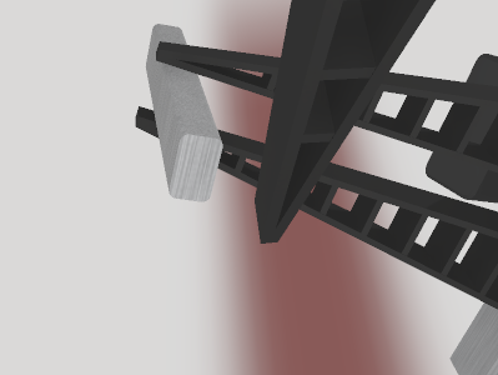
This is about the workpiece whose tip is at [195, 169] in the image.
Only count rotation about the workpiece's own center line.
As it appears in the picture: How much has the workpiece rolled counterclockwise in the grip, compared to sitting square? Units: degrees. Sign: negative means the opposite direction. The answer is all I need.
7
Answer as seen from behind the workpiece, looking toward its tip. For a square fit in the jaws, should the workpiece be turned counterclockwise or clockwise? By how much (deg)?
Counterclockwise, 7°
